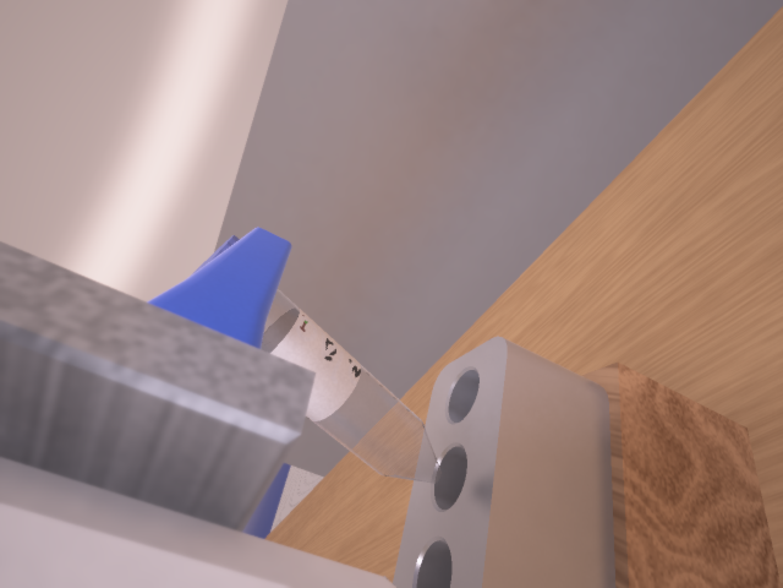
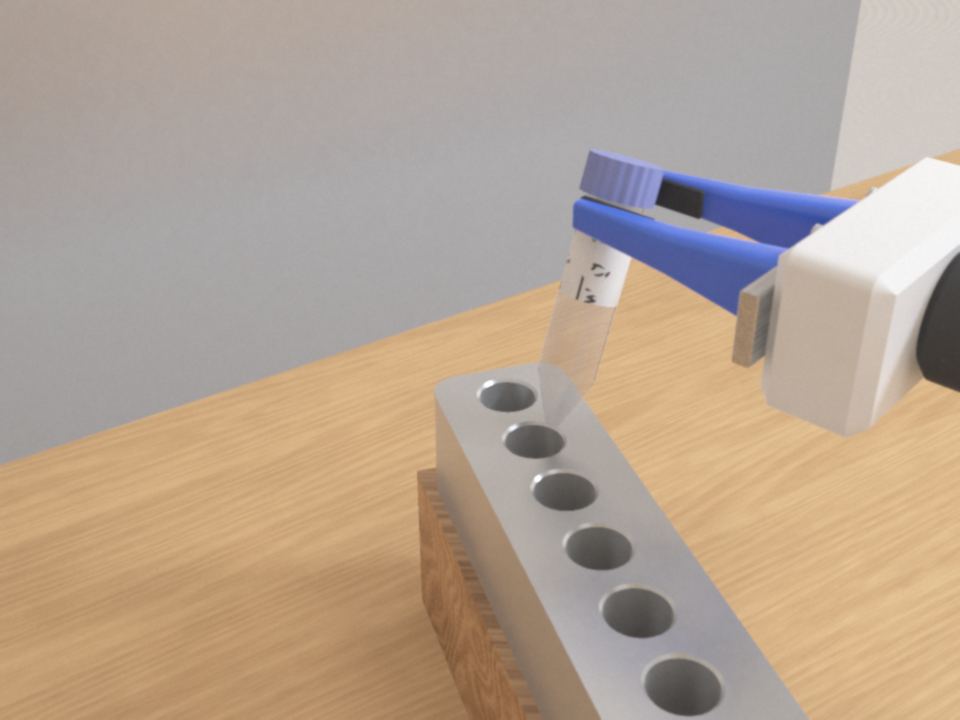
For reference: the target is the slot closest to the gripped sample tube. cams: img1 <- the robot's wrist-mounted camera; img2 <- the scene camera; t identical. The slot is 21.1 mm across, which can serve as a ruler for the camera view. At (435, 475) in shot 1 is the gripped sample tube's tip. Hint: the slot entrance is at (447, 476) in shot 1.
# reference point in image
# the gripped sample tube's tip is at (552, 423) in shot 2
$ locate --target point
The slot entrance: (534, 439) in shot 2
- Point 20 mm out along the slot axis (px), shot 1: (396, 456)
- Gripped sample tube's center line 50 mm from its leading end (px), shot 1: (326, 383)
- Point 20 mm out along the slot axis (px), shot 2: (535, 392)
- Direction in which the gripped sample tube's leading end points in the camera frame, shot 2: [-0.24, 0.93, 0.27]
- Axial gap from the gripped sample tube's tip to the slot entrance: 0.8 cm
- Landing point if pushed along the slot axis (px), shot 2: (551, 441)
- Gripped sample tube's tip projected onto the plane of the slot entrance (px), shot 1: (455, 483)
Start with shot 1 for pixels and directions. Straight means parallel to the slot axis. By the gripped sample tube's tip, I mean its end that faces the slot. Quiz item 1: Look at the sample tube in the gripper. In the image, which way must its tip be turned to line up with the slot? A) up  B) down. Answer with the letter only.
A
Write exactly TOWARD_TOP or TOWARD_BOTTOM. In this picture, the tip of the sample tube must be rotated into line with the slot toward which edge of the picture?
TOWARD_TOP
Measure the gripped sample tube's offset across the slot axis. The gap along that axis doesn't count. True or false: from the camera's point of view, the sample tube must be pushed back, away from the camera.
True
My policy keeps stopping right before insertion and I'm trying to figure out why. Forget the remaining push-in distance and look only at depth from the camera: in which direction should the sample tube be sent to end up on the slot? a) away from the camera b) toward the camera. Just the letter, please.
a
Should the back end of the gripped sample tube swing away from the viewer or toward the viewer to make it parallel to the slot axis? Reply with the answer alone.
Away
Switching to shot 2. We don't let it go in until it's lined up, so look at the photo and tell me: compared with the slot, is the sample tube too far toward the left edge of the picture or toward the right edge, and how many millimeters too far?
Toward the right edge, 6 mm
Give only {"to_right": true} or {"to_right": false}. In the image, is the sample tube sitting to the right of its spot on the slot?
{"to_right": true}
